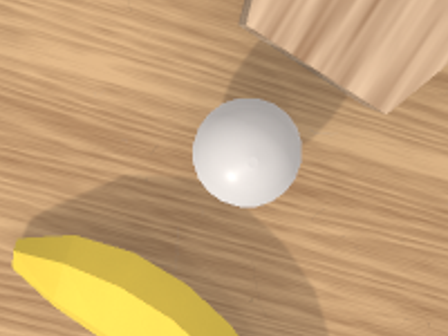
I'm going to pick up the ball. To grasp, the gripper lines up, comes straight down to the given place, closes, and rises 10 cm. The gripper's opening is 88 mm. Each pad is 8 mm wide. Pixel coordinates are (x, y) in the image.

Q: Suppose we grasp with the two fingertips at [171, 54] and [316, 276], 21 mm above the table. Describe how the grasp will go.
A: It's held firmly, and lifts cleanly.
